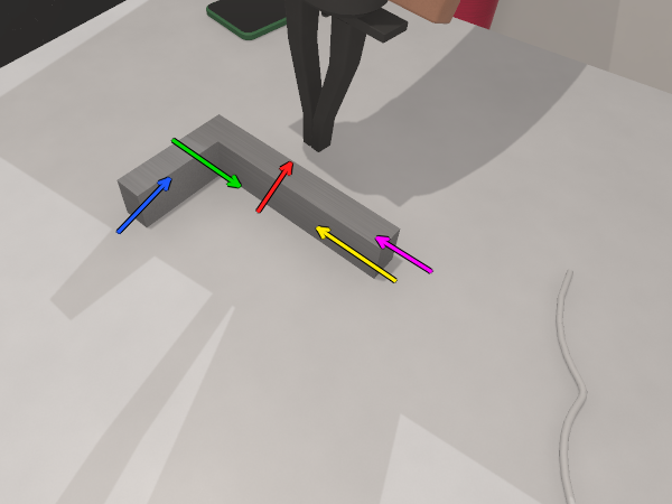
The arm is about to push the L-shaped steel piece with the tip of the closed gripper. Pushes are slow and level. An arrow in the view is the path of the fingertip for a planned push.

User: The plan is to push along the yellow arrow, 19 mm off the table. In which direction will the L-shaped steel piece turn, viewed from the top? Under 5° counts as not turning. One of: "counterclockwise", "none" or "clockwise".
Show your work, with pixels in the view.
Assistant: The push goes from [394, 280] to [318, 228].
In the view, it goes mostly left.
The center of mass is at [255, 186].
The push's line passes through the center of mass.
Pushing left, through the center of mass, slides it with almost no turn.
Answer: none
